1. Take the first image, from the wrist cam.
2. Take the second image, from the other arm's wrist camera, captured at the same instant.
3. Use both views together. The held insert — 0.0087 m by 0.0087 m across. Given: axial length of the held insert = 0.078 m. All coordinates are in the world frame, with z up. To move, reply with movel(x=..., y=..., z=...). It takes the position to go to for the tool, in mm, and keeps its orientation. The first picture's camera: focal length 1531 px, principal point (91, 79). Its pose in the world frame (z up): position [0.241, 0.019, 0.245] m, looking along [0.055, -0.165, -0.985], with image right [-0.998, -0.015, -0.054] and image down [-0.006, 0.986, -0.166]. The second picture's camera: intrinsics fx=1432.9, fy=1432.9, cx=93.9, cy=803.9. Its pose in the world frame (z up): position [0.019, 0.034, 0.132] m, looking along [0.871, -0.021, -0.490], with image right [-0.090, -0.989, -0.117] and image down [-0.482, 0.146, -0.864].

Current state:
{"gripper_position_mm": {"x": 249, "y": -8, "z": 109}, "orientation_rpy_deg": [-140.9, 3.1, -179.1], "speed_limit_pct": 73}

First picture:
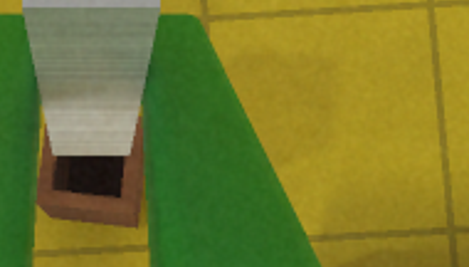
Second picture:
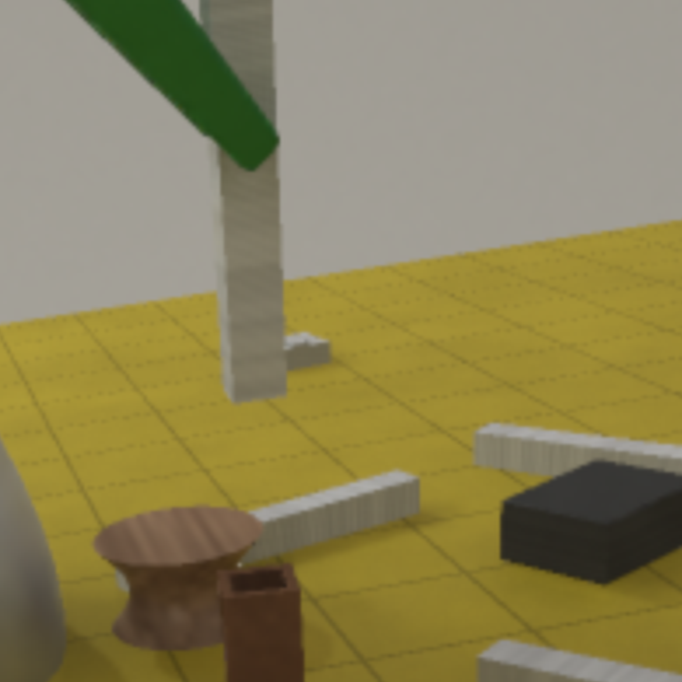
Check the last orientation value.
[-140.9, 3.1, -179.1]
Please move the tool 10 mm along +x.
movel(x=259, y=-8, z=109)
